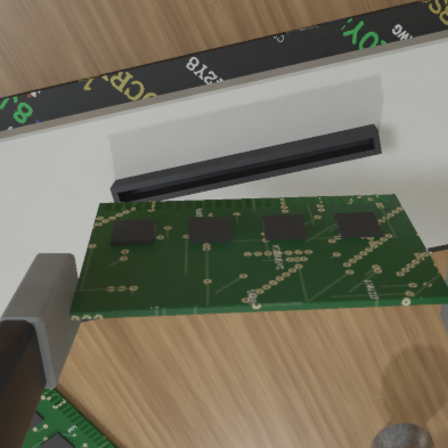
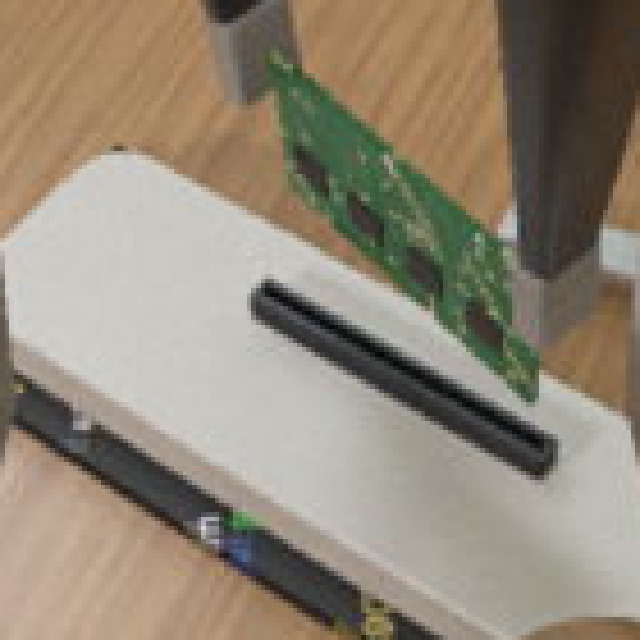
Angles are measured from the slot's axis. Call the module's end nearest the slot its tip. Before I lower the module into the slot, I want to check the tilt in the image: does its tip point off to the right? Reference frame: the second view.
Yes

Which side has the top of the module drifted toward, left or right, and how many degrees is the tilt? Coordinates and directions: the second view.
Left, 2°

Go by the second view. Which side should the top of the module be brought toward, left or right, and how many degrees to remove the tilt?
Right, 2°

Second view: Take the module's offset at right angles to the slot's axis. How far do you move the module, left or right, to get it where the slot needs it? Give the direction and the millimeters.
1 mm left

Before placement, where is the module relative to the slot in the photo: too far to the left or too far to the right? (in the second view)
It's too far to the right.

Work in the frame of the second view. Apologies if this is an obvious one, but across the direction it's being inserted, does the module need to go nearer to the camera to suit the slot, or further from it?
further

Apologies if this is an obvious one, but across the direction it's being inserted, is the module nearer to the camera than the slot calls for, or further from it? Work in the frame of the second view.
nearer

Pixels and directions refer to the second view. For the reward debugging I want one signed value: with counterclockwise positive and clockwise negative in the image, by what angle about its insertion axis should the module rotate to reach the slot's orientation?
12°

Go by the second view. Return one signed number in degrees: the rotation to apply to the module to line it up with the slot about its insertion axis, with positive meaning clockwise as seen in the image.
-12

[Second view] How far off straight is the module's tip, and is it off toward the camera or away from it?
8°, away from the camera

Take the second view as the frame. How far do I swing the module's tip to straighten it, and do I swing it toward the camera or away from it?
8°, toward the camera

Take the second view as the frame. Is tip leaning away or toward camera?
away
